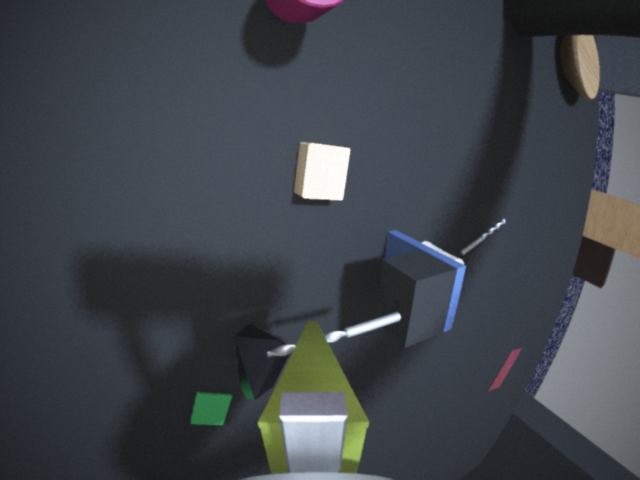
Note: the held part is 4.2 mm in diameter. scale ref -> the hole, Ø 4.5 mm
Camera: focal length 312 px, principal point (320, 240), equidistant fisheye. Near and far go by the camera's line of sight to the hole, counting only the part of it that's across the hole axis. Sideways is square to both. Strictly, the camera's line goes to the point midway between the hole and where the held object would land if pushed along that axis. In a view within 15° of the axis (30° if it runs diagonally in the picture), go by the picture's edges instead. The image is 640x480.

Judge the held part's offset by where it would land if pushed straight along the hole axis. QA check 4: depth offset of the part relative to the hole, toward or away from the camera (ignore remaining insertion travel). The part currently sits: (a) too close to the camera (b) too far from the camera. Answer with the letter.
a

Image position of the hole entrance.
(396, 304)

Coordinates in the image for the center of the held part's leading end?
(398, 316)

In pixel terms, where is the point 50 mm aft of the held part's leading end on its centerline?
(297, 346)

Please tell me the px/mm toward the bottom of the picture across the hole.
2.0

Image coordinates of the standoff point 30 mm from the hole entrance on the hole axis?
(344, 320)

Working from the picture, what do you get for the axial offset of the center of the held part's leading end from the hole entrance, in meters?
0.006 m

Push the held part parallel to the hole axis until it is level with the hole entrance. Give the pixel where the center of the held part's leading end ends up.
(408, 312)
